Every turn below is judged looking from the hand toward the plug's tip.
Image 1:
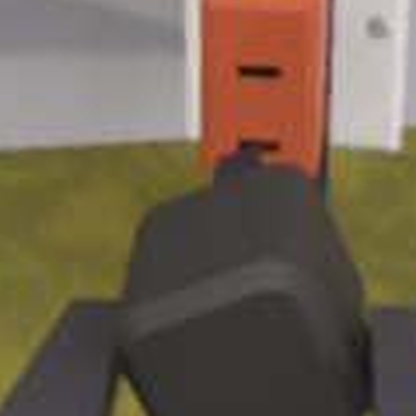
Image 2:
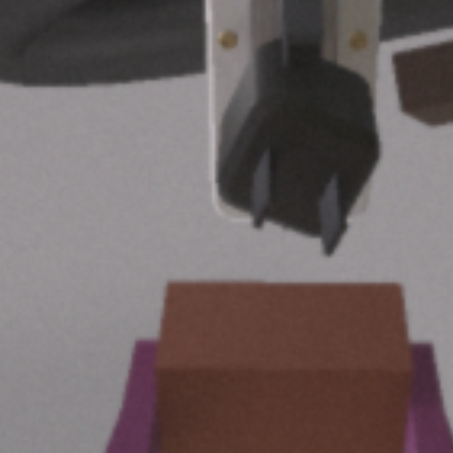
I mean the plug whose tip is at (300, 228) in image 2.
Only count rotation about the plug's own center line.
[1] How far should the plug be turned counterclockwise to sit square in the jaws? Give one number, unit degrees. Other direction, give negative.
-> -24.4
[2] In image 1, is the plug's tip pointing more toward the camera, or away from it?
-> Away
